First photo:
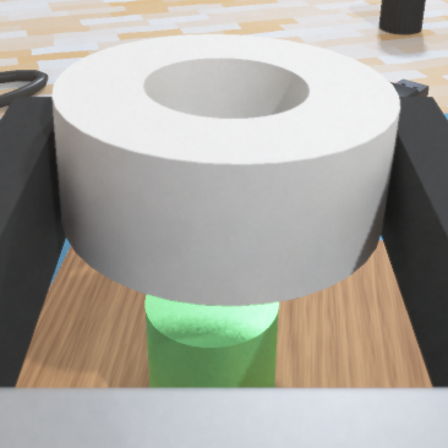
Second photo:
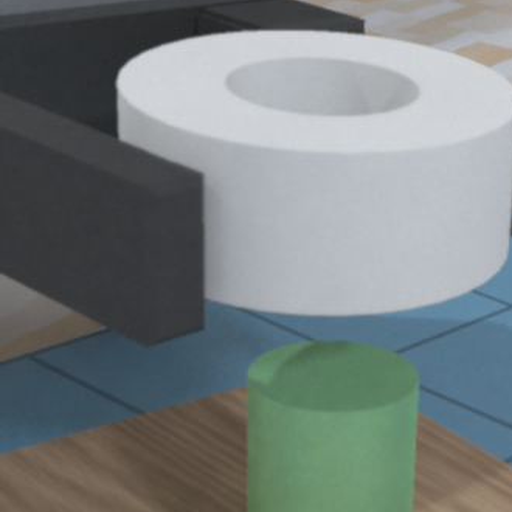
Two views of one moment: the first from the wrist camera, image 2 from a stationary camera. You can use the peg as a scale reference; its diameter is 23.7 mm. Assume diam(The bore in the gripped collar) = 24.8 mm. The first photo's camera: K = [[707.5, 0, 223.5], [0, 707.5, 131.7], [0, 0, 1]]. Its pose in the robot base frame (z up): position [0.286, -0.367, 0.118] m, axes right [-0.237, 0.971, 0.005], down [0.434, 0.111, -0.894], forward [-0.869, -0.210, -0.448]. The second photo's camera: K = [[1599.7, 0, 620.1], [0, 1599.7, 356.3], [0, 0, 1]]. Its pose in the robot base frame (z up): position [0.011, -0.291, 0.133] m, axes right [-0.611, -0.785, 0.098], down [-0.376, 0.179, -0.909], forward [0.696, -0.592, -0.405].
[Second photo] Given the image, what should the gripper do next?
Tilt the gripped collar's back end 2° away from the camera, pivoting on its leading end. Shift the gripped collar 2.4 mm right. Then guide it straight on.
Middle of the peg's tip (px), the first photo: (212, 299)
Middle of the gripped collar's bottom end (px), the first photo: (222, 206)
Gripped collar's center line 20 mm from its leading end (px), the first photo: (226, 91)
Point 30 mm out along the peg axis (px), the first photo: (211, 150)
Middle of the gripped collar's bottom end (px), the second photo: (320, 236)
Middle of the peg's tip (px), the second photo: (334, 374)
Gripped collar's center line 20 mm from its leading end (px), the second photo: (323, 93)
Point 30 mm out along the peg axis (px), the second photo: (339, 170)
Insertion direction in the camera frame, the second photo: [-0.10, 0.91, 0.41]
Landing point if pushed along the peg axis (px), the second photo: (316, 374)
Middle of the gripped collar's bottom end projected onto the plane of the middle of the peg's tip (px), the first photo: (221, 305)
